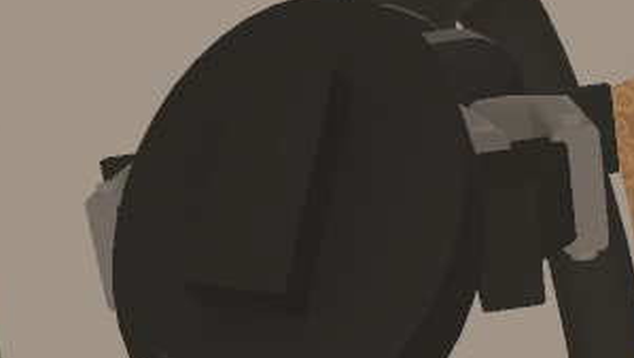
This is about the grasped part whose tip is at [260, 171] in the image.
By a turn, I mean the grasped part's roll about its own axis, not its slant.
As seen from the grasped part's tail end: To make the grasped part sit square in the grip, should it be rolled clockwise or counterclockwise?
Clockwise

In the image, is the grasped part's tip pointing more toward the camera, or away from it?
Toward
